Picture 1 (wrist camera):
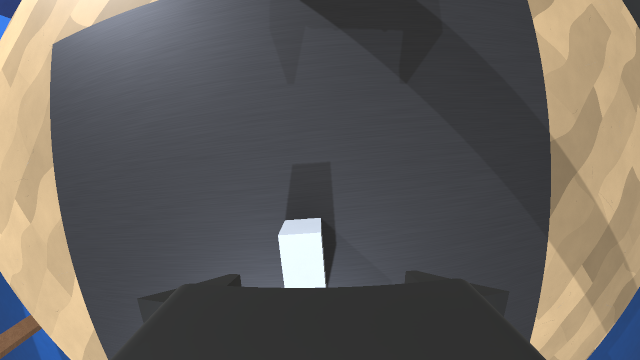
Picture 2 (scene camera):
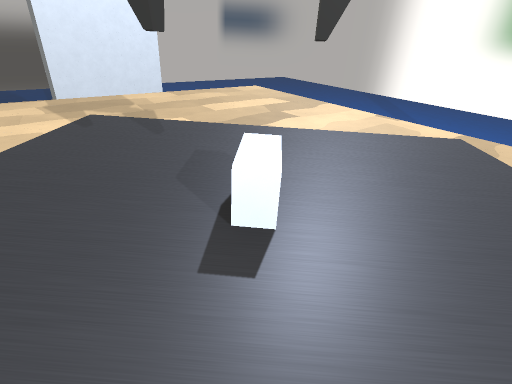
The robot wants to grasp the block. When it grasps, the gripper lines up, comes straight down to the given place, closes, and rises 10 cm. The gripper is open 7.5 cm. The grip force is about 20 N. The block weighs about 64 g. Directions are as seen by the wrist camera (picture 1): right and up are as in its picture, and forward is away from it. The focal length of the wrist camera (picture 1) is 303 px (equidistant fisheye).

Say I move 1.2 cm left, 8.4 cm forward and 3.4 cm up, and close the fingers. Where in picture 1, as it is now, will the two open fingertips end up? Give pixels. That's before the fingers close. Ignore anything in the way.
(252, 200) and (357, 199)

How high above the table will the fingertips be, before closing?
1.6 cm

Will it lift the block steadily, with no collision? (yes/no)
no

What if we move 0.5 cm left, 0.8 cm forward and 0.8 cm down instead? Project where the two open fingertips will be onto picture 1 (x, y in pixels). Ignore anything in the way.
(237, 296) and (390, 294)

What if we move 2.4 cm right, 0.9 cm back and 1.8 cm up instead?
(290, 254) and (463, 245)
